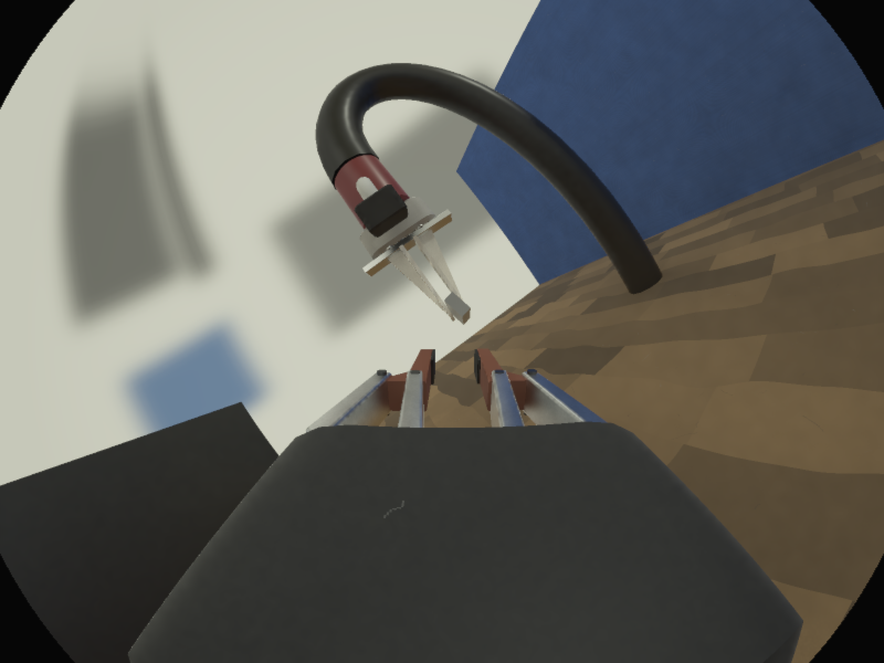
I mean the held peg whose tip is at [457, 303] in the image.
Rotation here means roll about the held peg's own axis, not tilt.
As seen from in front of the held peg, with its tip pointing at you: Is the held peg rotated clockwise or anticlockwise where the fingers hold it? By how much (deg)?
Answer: 13 deg anticlockwise
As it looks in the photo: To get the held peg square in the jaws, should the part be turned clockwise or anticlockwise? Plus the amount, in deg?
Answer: 13 deg clockwise
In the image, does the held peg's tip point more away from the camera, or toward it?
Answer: Toward
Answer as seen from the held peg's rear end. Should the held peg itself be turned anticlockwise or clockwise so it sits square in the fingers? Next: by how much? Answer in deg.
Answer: 13 deg anticlockwise
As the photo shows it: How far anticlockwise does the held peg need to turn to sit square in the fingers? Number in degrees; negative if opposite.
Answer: -13
